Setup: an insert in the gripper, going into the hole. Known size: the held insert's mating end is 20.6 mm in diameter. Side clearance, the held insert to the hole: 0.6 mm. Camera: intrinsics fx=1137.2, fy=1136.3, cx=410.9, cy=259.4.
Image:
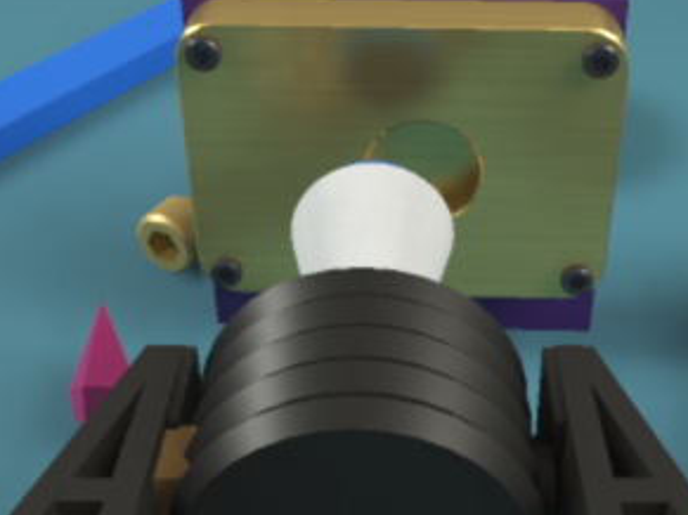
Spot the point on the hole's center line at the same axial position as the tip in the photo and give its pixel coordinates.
[419, 252]
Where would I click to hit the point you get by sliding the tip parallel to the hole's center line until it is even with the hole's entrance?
[381, 137]
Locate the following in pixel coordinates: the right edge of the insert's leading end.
[432, 216]
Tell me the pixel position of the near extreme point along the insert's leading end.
[376, 160]
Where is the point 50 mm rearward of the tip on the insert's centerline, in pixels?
[364, 411]
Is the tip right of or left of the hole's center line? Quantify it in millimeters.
Left, 8.0 mm
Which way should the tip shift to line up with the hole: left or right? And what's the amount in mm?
Right, 8.0 mm
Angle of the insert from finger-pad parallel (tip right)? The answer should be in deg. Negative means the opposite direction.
0
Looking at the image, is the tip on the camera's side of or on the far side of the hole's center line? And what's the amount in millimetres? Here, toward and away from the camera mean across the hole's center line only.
Camera's side, 7.2 mm
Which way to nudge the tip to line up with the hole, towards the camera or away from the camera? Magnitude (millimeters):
Away, 7.2 mm
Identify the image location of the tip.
[373, 213]
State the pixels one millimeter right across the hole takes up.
5.3
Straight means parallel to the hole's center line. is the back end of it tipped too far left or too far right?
right
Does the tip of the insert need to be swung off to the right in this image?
Yes.
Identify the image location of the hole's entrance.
[422, 174]
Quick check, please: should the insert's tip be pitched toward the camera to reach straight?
Yes
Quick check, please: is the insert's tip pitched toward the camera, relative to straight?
No
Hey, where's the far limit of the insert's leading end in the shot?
[370, 262]
